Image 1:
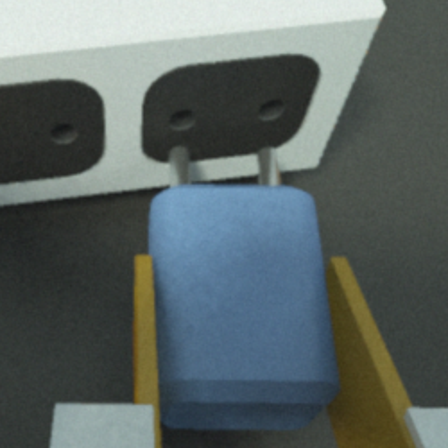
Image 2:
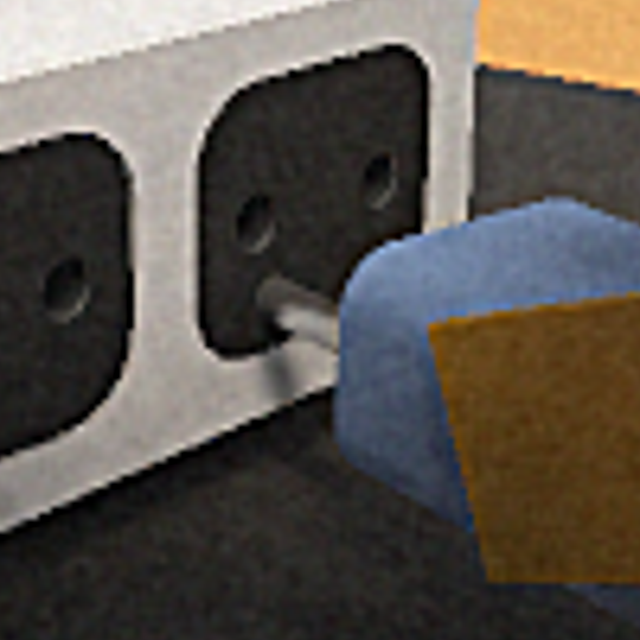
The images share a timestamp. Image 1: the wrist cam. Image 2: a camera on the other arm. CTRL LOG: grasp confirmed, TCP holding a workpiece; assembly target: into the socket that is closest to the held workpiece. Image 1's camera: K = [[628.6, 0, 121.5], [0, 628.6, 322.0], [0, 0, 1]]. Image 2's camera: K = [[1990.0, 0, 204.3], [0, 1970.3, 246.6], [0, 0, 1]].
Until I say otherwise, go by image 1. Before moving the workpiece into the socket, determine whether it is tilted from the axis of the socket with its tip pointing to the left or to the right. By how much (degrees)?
Right, 9°
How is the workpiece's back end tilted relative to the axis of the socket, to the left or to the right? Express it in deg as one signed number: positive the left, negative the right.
9
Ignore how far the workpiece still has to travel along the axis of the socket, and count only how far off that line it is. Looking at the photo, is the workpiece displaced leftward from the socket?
Yes
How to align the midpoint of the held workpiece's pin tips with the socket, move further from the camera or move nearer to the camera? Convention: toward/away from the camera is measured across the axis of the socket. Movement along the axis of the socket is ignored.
Nearer
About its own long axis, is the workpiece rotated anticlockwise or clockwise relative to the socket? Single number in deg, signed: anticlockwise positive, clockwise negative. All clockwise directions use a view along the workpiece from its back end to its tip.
0
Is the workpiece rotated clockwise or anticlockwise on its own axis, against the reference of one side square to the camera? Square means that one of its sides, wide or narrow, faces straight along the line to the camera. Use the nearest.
Clockwise
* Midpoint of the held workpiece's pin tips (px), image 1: (222, 152)
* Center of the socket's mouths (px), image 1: (227, 115)
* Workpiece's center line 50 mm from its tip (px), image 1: (237, 368)
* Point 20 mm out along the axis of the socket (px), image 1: (249, 192)
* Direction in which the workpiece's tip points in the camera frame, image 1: [0.01, -0.91, 0.42]
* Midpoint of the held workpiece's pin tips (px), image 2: (342, 275)
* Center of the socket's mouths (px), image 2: (320, 201)
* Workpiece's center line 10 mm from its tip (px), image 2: (409, 305)
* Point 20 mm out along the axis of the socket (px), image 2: (479, 248)
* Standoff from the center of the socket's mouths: 4 mm
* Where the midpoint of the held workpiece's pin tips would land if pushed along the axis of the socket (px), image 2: (313, 265)
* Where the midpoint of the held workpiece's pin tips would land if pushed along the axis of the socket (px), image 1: (219, 138)
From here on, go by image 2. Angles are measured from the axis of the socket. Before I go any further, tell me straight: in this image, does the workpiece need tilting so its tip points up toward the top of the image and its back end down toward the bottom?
No
